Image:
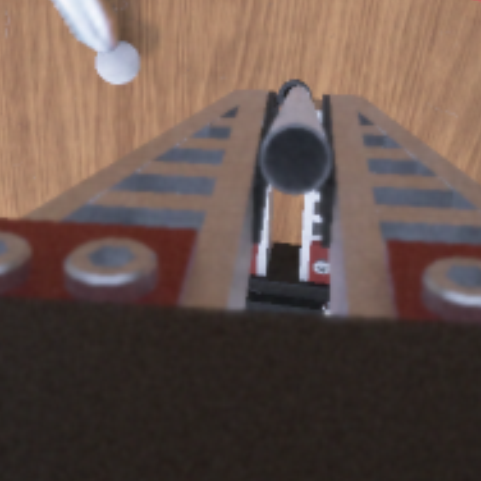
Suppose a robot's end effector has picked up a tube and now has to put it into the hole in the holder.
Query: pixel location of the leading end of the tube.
(298,97)

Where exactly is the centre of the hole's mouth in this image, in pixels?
(294,97)

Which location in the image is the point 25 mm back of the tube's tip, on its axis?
(298,100)

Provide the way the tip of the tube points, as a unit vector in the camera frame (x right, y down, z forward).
[0.01, -0.02, 1.00]

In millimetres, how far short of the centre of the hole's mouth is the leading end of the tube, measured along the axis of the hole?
Unclear from nearly end-on: about 7 to 33 mm. A side view would settle it.

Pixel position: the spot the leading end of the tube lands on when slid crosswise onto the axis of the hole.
(294,98)

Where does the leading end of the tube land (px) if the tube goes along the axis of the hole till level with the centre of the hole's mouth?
(298,96)

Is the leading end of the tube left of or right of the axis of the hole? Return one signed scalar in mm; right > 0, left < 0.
1.1

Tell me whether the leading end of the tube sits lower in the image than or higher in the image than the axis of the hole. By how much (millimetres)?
0.4 mm higher

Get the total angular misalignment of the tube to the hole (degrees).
0
